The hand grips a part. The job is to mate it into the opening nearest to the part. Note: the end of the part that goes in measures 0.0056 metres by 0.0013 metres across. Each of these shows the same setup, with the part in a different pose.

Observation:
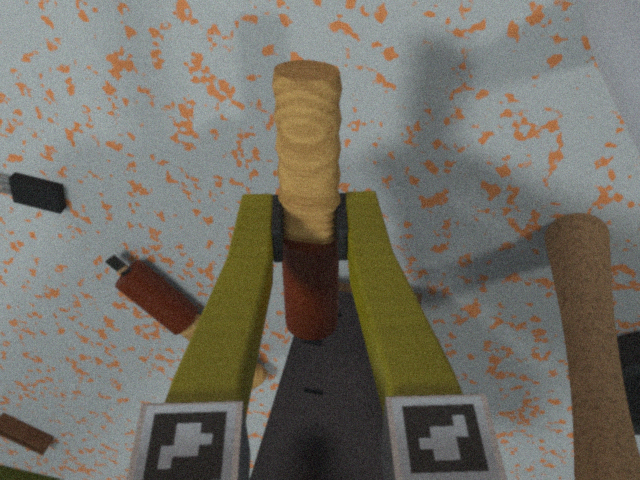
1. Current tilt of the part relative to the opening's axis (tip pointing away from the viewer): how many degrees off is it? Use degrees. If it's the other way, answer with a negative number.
-0.3
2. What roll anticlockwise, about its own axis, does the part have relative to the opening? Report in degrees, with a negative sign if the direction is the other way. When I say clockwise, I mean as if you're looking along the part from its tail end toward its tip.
0.0
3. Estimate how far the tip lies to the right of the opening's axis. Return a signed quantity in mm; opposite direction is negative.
-0.1
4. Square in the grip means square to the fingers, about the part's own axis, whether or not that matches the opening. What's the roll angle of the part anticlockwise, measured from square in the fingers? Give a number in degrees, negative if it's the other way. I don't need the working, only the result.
-13.1
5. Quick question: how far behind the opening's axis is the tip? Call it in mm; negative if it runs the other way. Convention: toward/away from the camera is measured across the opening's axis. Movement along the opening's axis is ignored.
0.0
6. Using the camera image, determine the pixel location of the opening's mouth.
(313, 391)

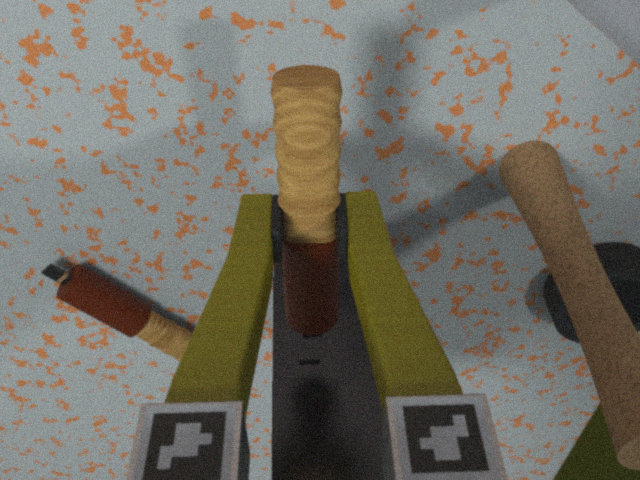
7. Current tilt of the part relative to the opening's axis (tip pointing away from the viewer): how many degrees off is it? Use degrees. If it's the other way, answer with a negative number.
1.0
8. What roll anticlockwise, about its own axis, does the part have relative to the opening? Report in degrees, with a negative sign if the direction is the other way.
-0.9
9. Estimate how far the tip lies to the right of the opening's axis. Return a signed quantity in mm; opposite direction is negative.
1.0
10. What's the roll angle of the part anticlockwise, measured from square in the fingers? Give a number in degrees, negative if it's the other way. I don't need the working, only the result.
0.0
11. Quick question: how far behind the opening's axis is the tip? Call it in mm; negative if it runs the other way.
1.4
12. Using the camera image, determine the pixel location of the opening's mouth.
(309, 361)

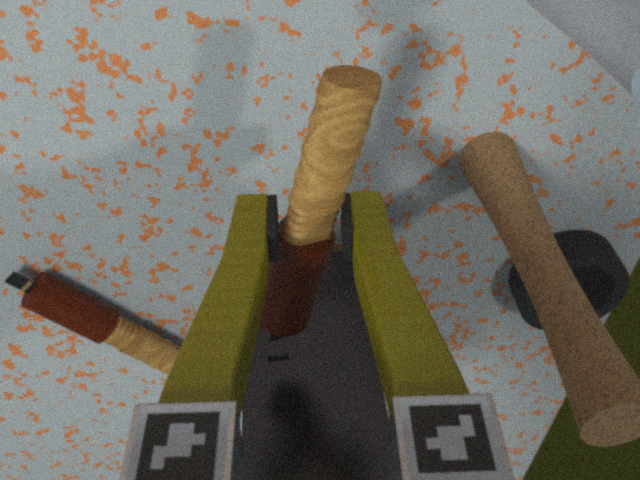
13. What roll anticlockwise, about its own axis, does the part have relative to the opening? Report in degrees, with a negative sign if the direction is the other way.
26.0
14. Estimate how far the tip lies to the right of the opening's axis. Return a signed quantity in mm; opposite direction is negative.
-0.3
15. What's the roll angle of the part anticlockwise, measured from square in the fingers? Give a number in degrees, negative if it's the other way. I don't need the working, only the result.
30.0
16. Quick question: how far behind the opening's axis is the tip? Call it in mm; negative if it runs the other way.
-1.6
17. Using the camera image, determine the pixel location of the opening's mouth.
(278, 358)

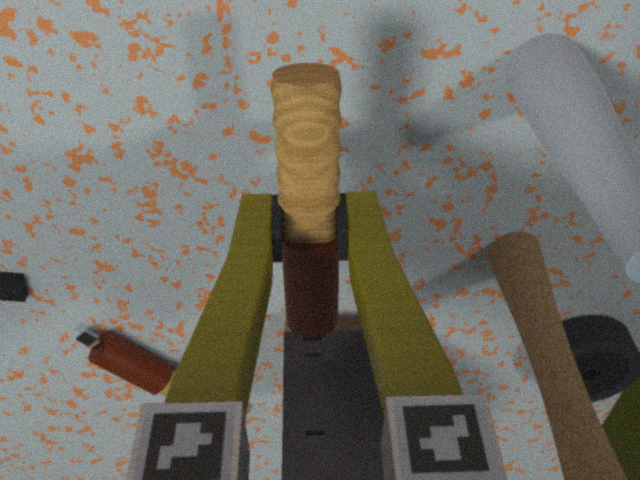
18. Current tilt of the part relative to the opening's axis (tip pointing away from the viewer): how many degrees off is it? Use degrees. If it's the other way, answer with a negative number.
0.0
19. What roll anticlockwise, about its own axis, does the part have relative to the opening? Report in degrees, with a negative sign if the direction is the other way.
0.0
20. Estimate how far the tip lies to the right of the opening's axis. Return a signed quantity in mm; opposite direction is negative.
0.0
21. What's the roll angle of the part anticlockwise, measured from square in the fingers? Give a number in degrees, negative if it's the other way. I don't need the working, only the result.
0.0
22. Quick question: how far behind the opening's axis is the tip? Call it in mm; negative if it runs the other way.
0.0
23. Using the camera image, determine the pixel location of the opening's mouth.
(315, 432)

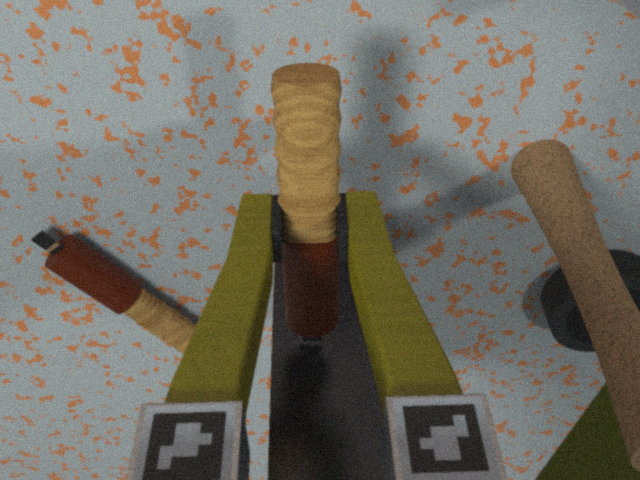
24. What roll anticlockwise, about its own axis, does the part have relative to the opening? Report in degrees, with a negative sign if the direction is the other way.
0.0
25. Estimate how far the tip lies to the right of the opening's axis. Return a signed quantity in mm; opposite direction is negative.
0.3
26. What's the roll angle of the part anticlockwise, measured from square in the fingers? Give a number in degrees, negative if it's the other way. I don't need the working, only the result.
0.0
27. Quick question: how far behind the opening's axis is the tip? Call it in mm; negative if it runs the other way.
1.2
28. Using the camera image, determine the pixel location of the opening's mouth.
(310, 347)

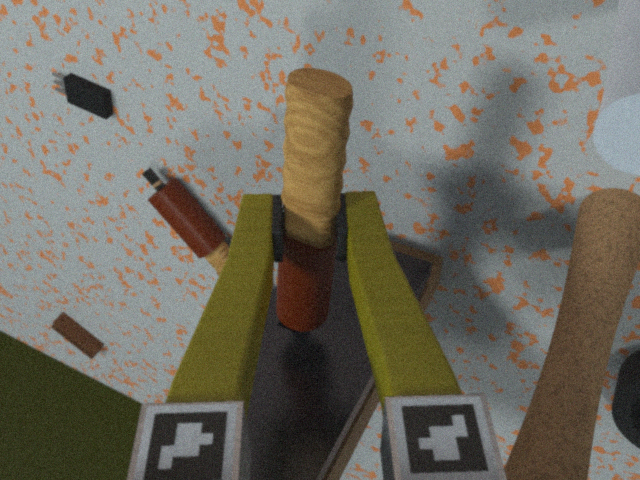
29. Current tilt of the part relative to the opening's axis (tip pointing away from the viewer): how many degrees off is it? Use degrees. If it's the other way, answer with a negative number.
4.5
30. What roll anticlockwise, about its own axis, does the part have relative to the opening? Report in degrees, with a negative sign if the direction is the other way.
1.7
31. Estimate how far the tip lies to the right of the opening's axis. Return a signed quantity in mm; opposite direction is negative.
3.8
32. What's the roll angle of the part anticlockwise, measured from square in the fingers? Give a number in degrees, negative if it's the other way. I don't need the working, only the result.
-26.7
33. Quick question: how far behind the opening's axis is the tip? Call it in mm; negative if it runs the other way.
-2.4
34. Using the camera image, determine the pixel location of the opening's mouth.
(287, 326)

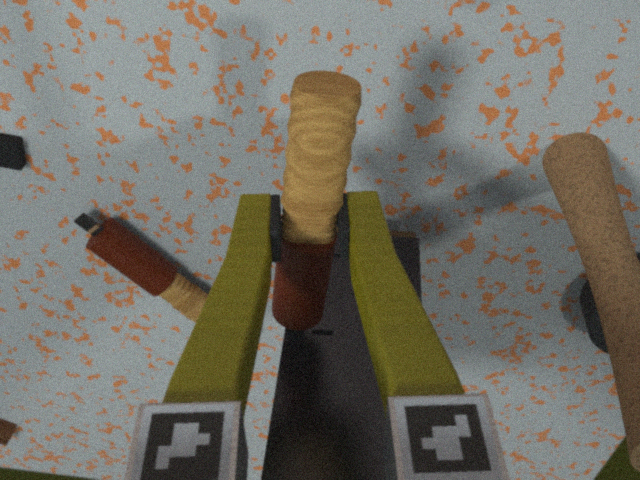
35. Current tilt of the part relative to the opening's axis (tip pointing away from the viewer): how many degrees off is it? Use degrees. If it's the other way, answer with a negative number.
4.9
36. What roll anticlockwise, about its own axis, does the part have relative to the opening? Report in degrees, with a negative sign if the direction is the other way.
6.5
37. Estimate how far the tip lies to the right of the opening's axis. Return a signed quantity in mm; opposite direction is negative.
-8.1
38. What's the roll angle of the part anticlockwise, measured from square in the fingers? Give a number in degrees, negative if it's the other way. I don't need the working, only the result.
-0.3
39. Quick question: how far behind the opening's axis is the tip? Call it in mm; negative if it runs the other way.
1.0
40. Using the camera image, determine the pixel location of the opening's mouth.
(322, 332)

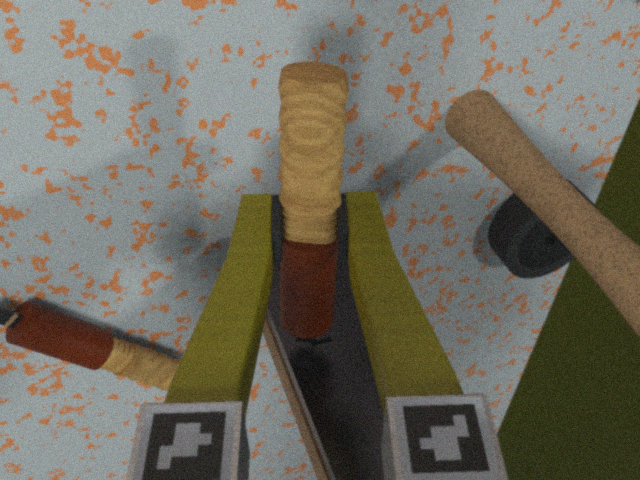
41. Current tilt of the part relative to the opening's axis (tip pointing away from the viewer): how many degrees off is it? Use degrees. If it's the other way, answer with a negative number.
-0.6
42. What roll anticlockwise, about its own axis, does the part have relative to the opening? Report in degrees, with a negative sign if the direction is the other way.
-27.0
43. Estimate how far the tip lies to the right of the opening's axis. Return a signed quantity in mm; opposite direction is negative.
-4.6
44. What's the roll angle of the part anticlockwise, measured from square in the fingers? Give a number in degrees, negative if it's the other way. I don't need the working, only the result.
-9.1
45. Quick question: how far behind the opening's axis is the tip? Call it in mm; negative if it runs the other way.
-1.3
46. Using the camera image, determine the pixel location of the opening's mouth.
(321, 341)
